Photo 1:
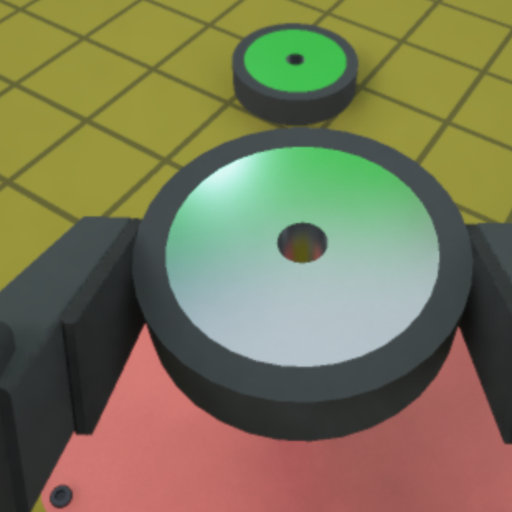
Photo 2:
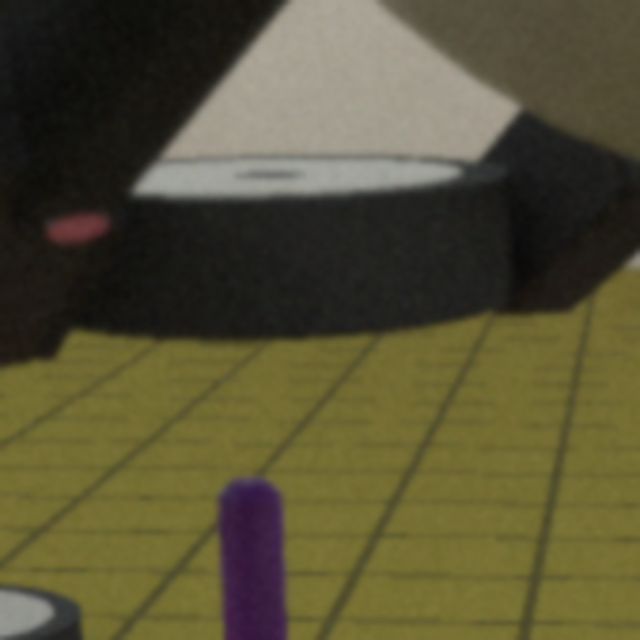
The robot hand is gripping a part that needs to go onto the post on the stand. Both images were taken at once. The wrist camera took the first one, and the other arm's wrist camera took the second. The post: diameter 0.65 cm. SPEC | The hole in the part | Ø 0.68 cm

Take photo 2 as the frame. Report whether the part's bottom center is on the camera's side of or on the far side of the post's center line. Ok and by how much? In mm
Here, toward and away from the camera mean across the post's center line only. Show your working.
Photo 2: bottom at (277, 305), post at (249, 480)
Photo 1: bottom at (302, 292), post at (291, 322)
Let g be the gap along the axis, d the offset away from photo 2's camera, and s the offset to the right in photo 2
s ≈ 3.4 mm
In photo 2 it looks 16.6 mm out along the axis: 0.98 g + 0.19 d = 16.6
In photo 1 it looks 4.4 mm out along the axis: 0.52 g + 0.8 d - 0.3 s = 4.4
Solving: g = 17.9 mm, d = -4.8 mm
=> 4.8 mm to the camera's side
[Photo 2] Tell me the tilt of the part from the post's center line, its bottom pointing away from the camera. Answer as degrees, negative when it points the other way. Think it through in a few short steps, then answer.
If it were straight, the part would be seen about 83° from end-on
It's seen about 82° from end-on
Its upper end leans 83 - 82 = 1° towards the camera, so its bottom points away from the camera
=> 1
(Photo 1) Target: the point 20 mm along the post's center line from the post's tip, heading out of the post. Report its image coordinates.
(294, 251)
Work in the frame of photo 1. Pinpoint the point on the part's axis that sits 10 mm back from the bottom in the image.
(302, 251)
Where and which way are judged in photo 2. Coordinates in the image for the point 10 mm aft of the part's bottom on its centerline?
(271, 197)
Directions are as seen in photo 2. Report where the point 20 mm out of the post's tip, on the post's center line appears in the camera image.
(241, 277)
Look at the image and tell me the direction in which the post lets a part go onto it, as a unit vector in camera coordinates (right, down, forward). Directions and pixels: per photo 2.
[-0.01, 0.95, 0.32]
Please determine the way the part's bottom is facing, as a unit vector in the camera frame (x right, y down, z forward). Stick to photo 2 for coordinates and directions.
[0.01, 0.94, 0.35]
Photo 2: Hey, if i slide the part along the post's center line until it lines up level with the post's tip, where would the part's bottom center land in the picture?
(284, 489)
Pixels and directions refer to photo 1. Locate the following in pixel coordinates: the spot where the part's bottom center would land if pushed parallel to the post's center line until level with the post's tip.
(299, 353)
